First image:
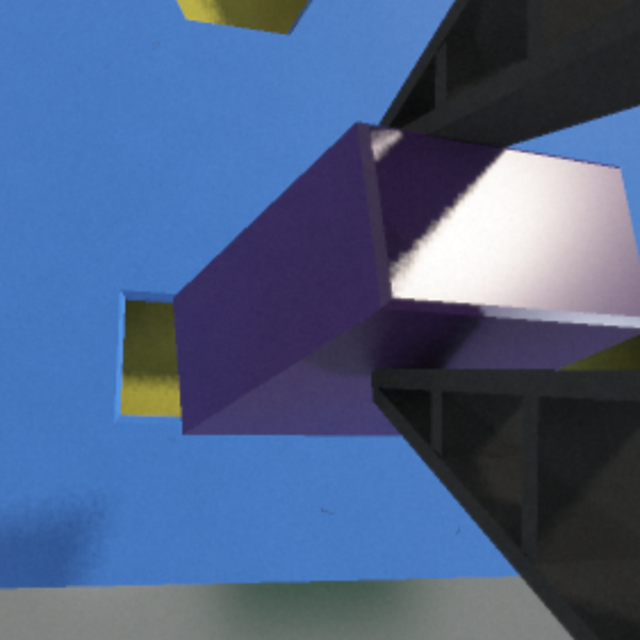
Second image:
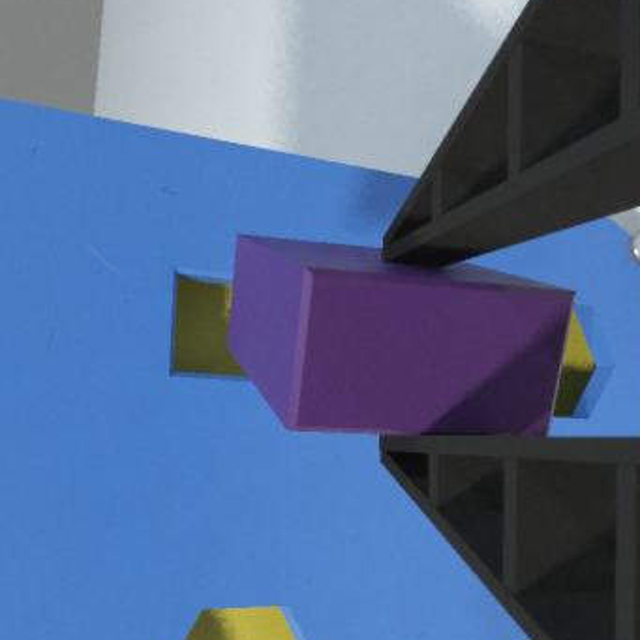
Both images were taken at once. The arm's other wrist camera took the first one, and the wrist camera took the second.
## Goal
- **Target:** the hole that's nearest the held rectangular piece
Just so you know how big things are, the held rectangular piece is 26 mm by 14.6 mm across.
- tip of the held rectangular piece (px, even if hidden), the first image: (287, 371)
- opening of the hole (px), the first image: (224, 361)
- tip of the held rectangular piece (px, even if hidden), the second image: (328, 298)
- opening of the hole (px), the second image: (258, 329)
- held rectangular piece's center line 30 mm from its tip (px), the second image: (403, 341)
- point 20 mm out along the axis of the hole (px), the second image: (307, 314)
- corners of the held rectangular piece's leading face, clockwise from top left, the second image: (240, 239), (421, 256), (408, 353), (231, 341)
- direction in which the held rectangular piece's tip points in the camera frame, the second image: [-0.24, -0.28, 0.93]
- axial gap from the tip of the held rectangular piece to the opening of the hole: 27 mm
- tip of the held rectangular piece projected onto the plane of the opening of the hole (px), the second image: (258, 321)
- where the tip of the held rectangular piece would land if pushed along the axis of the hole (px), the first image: (224, 370)

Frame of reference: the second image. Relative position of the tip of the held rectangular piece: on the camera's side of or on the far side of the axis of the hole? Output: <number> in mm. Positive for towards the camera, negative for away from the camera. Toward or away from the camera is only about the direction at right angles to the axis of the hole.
0

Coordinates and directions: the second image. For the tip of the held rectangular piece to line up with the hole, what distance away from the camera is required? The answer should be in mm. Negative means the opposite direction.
0

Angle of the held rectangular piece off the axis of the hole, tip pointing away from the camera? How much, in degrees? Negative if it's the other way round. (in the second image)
15

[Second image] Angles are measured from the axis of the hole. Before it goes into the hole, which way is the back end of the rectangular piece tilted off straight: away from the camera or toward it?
The back end is tilted 15° toward the camera.

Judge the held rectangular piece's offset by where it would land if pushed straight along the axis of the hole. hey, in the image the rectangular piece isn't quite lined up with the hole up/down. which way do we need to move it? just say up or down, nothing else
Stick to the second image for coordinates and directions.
down

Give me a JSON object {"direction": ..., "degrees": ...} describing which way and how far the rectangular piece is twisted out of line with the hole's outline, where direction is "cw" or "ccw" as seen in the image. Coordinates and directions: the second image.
{"direction": "ccw", "degrees": 2}

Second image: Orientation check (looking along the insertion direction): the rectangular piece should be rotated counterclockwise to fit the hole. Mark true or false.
False

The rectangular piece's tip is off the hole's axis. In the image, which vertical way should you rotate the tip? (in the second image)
Down
